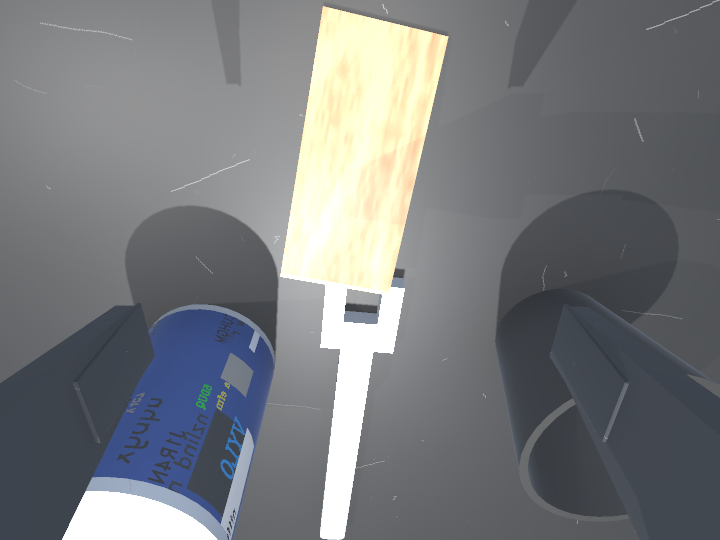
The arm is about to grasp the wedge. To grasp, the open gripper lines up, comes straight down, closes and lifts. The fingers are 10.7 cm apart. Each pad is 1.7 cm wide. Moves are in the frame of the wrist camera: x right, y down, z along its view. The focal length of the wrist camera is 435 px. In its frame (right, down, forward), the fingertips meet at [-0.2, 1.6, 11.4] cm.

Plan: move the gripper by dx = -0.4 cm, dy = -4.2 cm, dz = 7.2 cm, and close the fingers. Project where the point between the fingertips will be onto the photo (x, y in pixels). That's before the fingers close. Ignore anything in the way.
[347, 209]

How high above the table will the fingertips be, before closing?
2.4 cm

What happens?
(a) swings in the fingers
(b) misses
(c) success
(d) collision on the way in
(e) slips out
b
